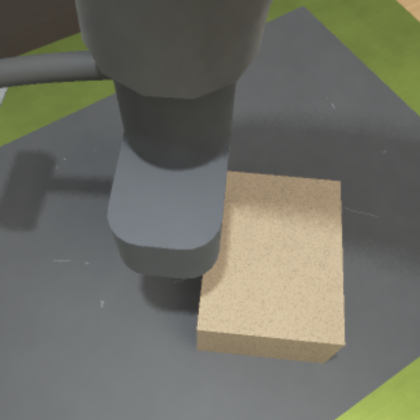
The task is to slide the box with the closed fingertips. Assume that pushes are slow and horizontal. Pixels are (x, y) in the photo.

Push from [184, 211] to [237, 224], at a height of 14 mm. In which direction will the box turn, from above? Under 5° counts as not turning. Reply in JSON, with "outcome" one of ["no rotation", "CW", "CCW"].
{"outcome": "CW"}
